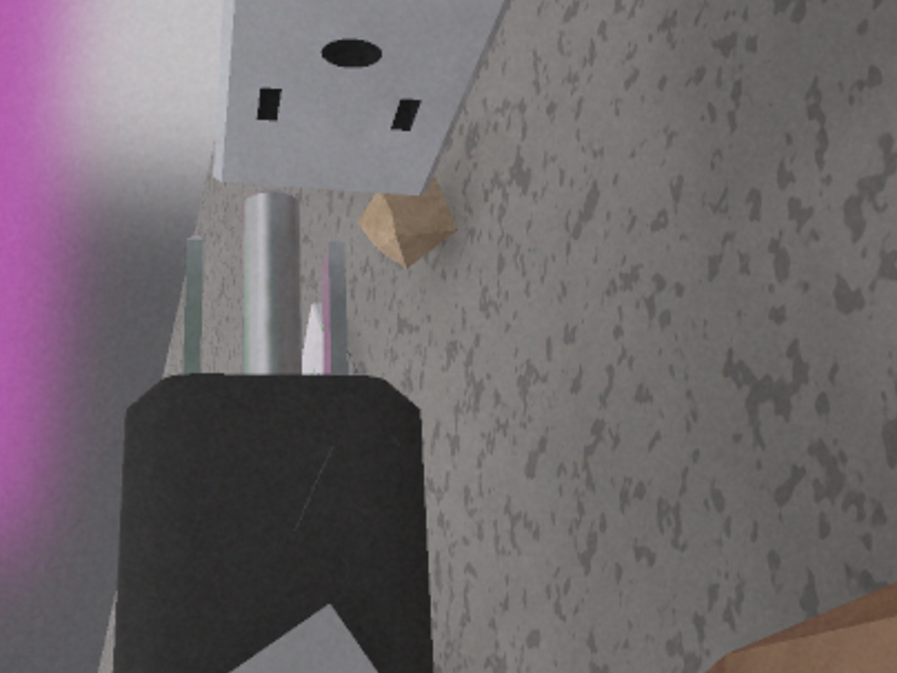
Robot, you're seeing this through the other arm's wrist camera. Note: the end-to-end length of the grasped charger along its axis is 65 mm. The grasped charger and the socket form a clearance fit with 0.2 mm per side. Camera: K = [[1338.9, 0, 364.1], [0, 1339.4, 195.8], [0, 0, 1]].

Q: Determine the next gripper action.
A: Swing the grasped charger's back end 3 degrees left and 4 degrees to the far side, pivoting on its tip. Move the grasped charger 6 mm right and 5 mm to the near side. Then push it straight in.
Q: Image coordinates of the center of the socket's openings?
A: (343, 84)
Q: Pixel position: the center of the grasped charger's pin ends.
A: (267, 227)
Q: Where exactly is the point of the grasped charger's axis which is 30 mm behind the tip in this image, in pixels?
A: (267, 573)
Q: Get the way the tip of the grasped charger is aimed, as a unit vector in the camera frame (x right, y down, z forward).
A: [-0.03, -0.90, 0.43]
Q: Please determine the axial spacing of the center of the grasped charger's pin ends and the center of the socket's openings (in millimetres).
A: 12 mm
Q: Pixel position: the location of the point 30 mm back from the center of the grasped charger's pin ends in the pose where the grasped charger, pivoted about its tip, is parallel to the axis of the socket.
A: (248, 577)
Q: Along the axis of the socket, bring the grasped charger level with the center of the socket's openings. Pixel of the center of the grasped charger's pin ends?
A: (274, 106)
